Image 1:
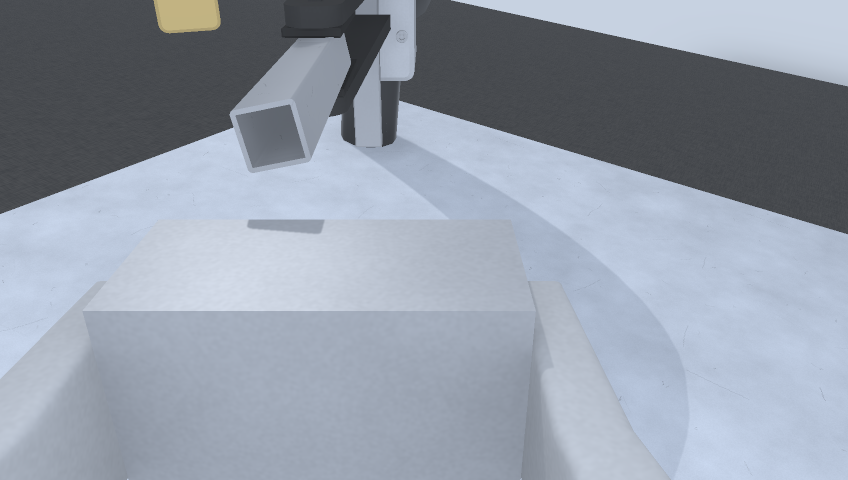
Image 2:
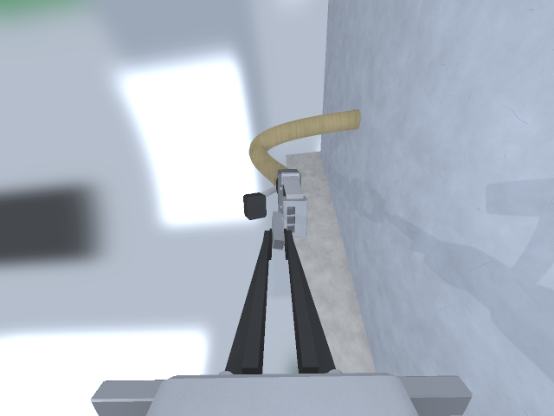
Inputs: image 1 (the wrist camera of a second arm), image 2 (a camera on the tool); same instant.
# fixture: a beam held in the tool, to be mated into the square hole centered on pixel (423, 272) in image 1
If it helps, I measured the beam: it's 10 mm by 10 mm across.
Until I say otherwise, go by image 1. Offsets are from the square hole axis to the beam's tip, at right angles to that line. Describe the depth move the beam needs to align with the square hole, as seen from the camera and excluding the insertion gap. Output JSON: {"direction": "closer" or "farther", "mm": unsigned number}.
{"direction": "farther", "mm": 11}
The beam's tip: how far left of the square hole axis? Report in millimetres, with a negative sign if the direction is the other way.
27
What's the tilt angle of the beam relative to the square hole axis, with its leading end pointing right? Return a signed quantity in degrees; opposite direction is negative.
1
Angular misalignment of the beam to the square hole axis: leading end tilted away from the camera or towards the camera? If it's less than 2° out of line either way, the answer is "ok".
ok
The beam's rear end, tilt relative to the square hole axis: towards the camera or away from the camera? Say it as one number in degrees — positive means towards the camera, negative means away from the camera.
-1
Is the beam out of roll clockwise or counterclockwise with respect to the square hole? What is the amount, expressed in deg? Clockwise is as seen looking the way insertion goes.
11° clockwise
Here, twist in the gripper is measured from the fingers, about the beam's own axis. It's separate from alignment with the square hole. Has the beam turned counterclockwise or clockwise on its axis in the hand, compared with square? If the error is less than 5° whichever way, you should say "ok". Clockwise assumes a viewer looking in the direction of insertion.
Clockwise
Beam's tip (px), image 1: (270, 136)
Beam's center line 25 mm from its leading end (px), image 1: (297, 95)
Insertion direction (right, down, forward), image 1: [0.00, 0.45, -0.89]
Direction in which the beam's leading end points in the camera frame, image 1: [0.01, 0.44, -0.90]
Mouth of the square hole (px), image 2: (290, 229)
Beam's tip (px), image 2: (276, 215)
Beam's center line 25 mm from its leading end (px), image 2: (277, 223)
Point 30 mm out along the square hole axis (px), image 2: (292, 240)
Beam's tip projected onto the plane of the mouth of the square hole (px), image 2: (276, 212)
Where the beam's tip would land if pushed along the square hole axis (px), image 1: (257, 158)
